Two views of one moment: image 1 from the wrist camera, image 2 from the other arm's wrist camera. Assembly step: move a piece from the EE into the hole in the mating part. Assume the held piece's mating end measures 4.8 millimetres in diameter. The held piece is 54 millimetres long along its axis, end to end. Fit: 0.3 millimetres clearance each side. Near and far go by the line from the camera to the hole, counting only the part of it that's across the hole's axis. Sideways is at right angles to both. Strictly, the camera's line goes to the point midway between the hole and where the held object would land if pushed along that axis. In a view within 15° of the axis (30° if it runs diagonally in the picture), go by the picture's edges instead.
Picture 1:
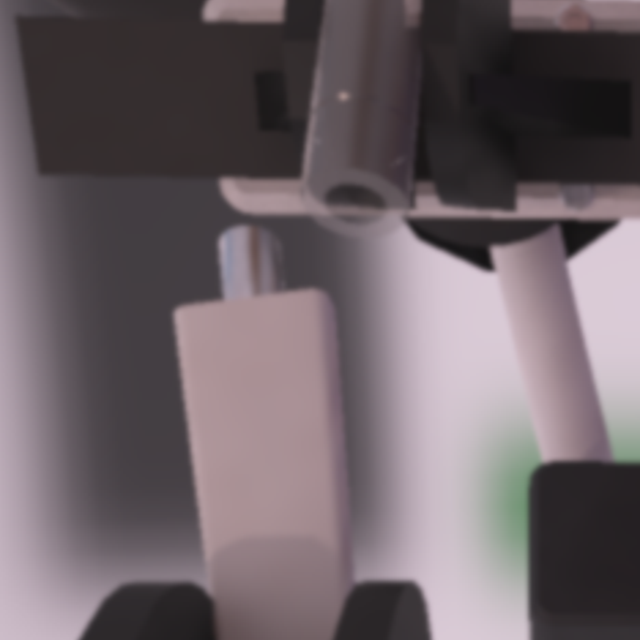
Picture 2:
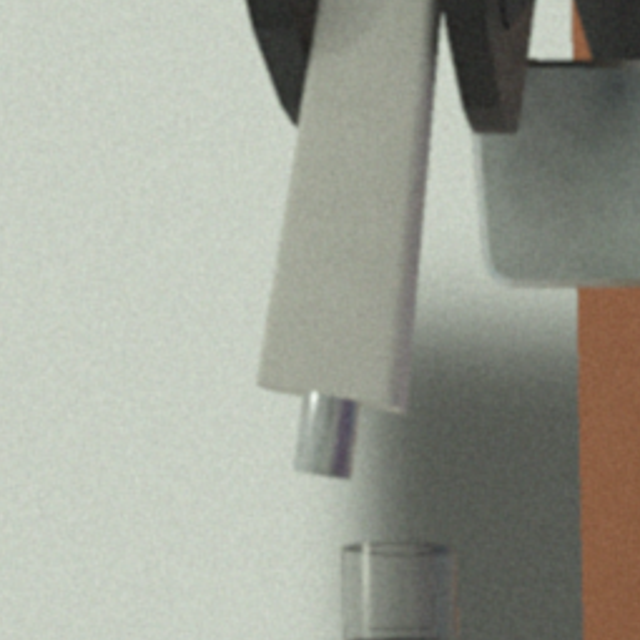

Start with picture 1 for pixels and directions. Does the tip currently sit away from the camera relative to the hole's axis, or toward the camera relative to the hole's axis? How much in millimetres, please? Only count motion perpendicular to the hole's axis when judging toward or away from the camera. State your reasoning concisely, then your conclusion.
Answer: Picture 1: tip at x=249, y=241, hole at x=355, y=204
Picture 2: tip at x=322, y=475, hole at x=399, y=549
Let g be the gap along the axis, d the offset away from picture 1's camera, and s the offset to the right in picture 1
s ≈ -8.1 mm
In picture 1 it looks 4.6 mm out along the axis: 0.78 g + 0.62 d + 0.03 s = 4.6
In picture 2 it looks 6.3 mm out along the axis: 0.99 g + 0.11 d + 0.07 s = 6.3
Solving: g = 7.1 mm, d = -1.1 mm
Final answer: toward, 1.1 mm
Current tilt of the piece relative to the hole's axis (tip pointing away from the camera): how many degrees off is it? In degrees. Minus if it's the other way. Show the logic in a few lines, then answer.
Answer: If it were straight, the piece would be seen about 54° from end-on
It's seen about 56° from end-on
Its rear end leans 56 - 54 = 2° away from the camera, so its tip points toward the camera
Final answer: -2
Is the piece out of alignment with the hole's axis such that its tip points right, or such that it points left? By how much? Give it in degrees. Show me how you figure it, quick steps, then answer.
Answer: Tip at x=249, y=241
30 mm back along its center line: x=283, y=579
If it were straight, that would be at x=200, y=571
The difference has a component of 82.4 px right
At about 14.22 px/mm, that's 82.4 / 14.22 = 5.8 mm
Its rear end leans asin(5.8 / 30) = 11° that way, so its tip points left
Final answer: left, 11 degrees
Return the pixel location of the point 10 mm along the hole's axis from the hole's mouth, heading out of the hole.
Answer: x=345, y=297
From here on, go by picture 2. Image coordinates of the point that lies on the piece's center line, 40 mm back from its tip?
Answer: x=382, y=8
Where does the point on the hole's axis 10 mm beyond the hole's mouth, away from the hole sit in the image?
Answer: x=397, y=431
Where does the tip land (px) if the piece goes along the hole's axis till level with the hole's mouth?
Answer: x=323, y=555
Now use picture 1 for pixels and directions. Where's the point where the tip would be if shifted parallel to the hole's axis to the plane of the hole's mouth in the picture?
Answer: x=259, y=175
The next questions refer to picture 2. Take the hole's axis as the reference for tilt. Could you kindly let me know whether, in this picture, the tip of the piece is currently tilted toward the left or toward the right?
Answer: The tip is tilted toward the left.
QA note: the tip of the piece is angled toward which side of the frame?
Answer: Left
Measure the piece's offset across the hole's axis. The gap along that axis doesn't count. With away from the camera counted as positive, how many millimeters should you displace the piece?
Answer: -5.4 mm
